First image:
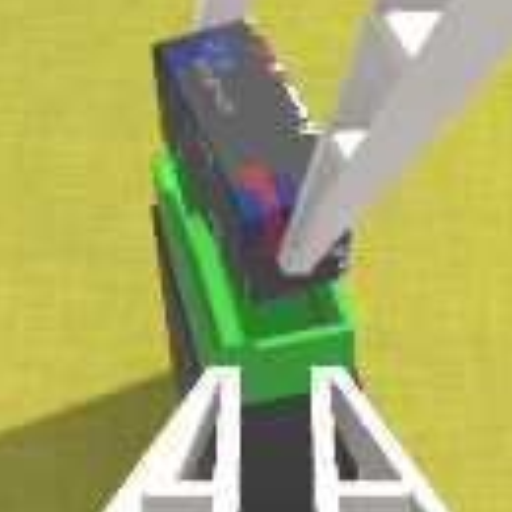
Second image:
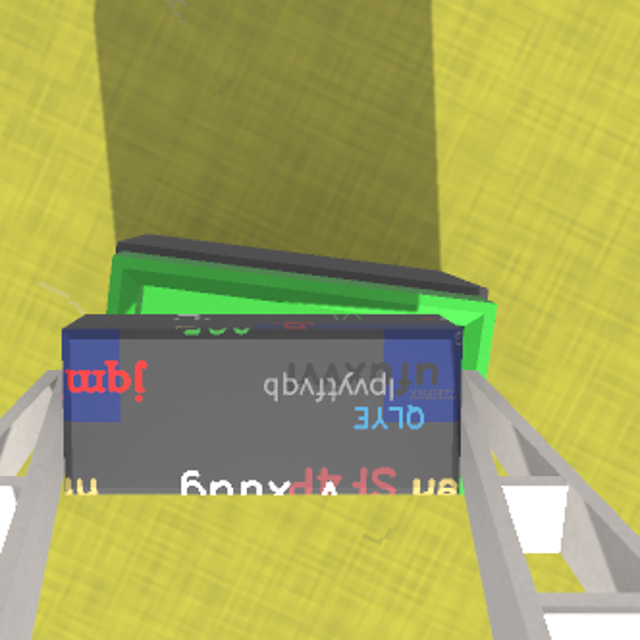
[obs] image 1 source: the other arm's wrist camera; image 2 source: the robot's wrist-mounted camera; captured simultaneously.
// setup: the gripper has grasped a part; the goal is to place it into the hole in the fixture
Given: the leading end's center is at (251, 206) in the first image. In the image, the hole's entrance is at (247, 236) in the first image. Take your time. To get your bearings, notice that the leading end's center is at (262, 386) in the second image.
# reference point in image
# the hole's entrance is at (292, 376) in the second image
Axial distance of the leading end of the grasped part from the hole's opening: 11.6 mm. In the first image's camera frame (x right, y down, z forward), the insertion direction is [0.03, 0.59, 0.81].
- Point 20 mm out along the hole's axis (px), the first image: (242, 154)
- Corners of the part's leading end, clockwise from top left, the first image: (169, 140), (254, 116), (340, 277), (249, 305)
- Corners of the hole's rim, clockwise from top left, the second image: (136, 285), (466, 327), (446, 466), (120, 425)
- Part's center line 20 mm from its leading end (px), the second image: (262, 411)
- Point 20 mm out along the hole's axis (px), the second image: (296, 398)
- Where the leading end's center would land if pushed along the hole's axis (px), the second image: (262, 374)
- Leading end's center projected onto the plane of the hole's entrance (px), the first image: (254, 252)
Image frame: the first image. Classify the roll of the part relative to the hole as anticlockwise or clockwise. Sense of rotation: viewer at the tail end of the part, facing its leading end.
Anticlockwise
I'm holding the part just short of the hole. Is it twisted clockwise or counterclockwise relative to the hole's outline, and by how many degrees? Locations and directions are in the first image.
Counterclockwise, 7 degrees.
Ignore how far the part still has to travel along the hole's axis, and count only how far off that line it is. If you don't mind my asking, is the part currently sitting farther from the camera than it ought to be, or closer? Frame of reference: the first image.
closer
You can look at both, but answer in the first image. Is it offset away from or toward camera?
Toward
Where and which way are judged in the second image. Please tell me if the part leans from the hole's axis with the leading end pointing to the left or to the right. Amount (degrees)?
0°
